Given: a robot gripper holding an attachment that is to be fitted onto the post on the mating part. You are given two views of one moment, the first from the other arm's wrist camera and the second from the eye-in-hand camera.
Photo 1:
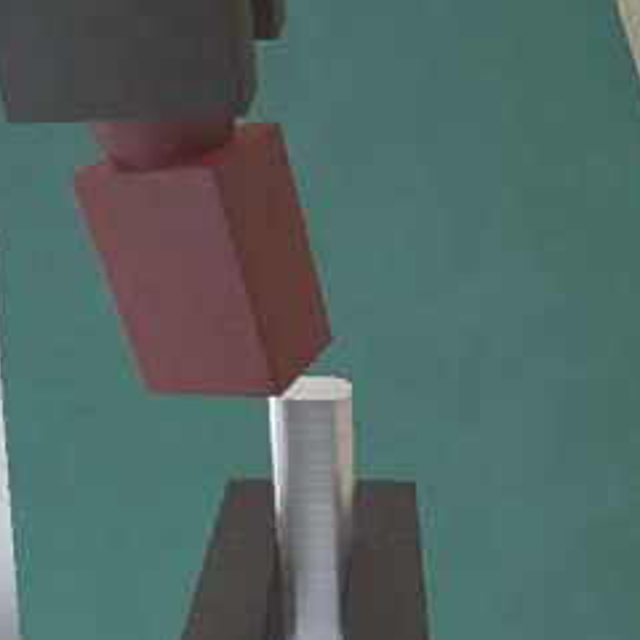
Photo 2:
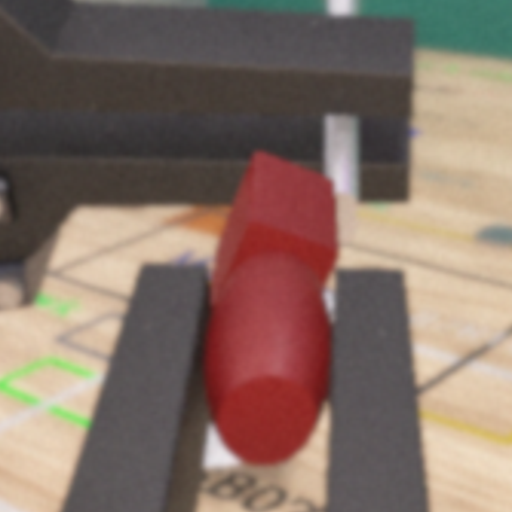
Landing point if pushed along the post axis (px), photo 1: (245, 431)
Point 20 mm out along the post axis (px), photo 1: (301, 153)
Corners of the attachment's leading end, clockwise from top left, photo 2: (255, 149), (337, 179), (292, 278), (213, 250)
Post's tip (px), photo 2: (341, 218)

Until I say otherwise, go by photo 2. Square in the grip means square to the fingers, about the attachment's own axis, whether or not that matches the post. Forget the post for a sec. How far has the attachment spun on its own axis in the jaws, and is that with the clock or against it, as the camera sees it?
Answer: 22 degrees with the clock

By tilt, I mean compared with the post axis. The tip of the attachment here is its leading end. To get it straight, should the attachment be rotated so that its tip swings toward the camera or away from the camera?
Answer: Toward the camera

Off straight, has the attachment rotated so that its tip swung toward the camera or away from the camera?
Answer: Away from the camera
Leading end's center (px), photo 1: (240, 367)
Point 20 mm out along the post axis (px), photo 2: (339, 338)
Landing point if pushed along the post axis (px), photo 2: (277, 184)
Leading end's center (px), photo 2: (274, 215)

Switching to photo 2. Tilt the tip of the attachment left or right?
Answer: Right

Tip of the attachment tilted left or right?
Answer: Left

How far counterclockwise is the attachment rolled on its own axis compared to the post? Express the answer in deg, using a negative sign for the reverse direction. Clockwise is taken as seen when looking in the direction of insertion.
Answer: -23

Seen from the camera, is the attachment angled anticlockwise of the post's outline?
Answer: No

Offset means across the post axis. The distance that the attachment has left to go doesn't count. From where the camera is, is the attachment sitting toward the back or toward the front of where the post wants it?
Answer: front

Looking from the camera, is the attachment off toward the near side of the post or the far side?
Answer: Near side

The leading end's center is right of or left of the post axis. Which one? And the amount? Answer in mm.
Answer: Left, 7 mm

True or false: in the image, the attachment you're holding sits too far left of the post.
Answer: True
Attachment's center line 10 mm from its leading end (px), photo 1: (203, 244)
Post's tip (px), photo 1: (310, 388)
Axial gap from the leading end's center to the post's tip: 6 mm
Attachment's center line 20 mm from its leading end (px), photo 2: (271, 306)
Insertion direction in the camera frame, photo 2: [0.03, -0.64, 0.77]
